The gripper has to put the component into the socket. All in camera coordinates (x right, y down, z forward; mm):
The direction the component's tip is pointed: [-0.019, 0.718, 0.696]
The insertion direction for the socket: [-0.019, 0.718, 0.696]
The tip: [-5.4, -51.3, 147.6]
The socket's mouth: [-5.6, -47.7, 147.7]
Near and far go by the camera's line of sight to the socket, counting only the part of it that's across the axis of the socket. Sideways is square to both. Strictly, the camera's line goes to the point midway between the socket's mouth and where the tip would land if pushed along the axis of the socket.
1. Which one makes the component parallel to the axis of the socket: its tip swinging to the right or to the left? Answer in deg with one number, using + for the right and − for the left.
0
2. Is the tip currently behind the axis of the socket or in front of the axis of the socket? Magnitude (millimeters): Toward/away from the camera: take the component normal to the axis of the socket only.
Behind, 2.4 mm
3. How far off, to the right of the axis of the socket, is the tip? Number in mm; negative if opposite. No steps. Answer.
0.2
